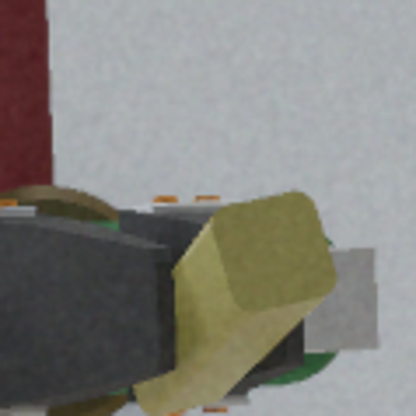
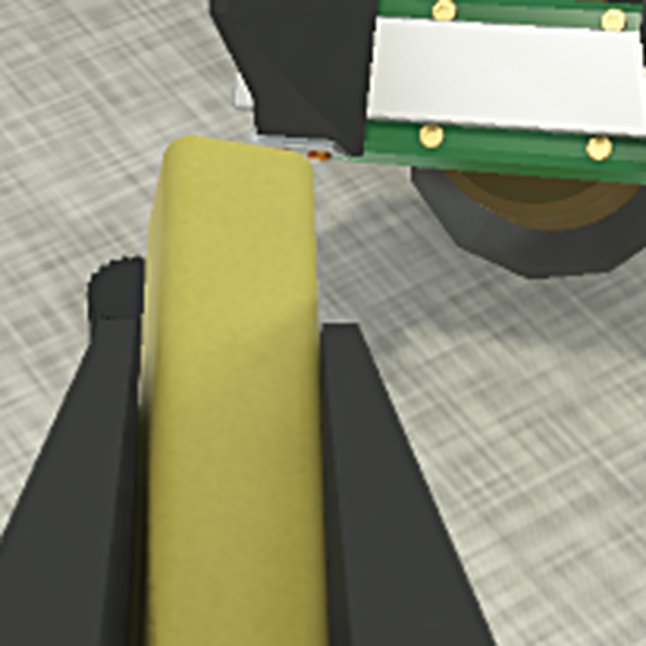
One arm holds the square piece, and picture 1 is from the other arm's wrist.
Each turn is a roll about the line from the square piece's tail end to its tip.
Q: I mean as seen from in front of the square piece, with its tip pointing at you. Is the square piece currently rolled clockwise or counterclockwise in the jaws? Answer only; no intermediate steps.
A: counterclockwise
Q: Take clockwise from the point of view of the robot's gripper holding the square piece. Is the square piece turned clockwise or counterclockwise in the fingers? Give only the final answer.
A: clockwise
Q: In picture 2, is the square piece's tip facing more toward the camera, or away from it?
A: away
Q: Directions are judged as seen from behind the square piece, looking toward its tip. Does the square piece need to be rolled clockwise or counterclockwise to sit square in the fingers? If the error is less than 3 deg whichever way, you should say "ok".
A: counterclockwise
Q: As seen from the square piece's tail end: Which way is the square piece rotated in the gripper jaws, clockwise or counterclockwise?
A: clockwise
